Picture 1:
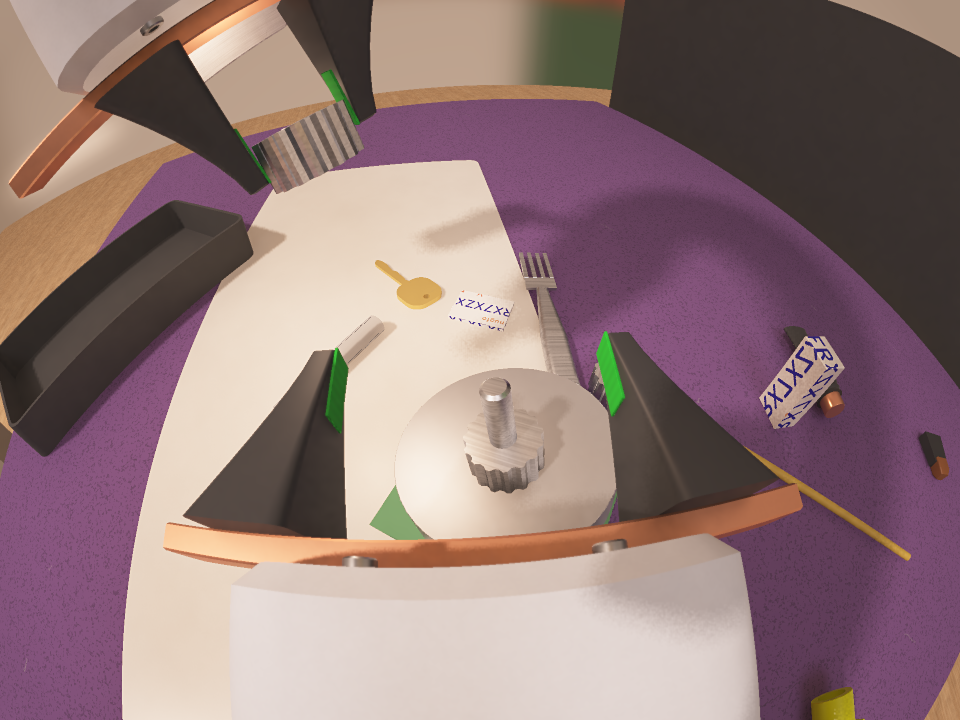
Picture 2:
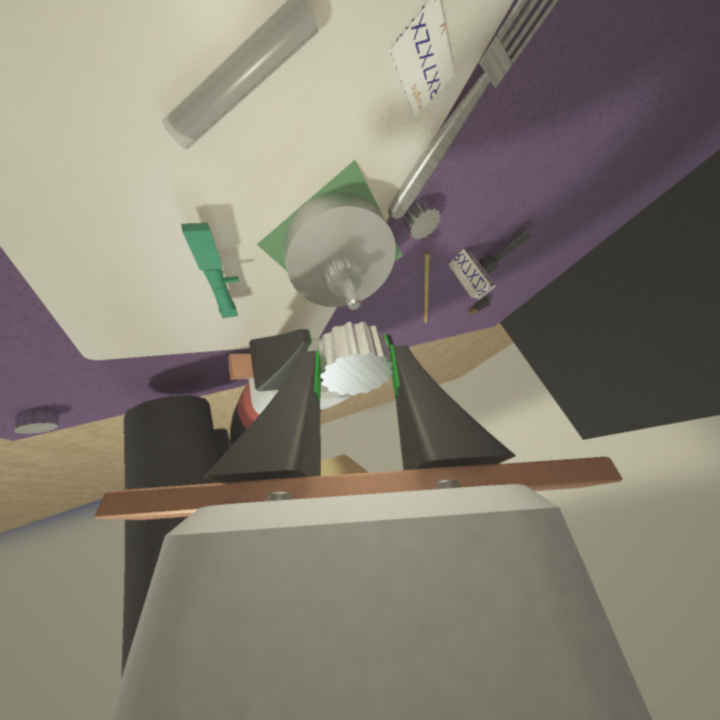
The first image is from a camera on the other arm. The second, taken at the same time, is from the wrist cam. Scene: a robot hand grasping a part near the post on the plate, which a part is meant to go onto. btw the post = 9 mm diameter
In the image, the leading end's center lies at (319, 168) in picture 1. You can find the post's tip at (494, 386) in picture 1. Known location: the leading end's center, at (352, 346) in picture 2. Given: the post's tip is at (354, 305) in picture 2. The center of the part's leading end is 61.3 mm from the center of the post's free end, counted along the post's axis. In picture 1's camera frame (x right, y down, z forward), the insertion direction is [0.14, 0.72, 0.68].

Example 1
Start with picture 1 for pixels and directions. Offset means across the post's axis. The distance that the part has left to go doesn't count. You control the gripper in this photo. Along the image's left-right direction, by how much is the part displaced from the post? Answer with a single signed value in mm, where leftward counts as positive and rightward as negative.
+28.7 mm
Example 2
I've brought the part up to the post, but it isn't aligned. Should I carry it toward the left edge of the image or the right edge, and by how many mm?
The right edge, 28.7 mm
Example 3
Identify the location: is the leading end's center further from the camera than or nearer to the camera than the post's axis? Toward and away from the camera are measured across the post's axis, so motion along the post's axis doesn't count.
Further
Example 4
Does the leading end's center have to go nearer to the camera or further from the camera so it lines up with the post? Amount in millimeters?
Nearer, 34.1 mm
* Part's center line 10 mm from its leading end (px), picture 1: (303, 135)
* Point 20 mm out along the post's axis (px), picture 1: (484, 331)
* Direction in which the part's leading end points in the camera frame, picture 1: [0.29, 0.69, 0.66]
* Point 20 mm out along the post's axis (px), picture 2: (363, 327)
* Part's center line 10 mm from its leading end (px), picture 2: (356, 366)
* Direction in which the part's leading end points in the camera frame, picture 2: [-0.16, -0.78, 0.60]
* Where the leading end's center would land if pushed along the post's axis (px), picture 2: (321, 255)
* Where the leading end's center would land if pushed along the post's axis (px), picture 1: (381, 343)
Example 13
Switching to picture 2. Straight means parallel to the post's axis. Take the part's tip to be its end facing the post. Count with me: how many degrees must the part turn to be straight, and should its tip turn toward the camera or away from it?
6 degrees, toward the camera.
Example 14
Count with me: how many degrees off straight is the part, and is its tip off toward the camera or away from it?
6 degrees, away from the camera.
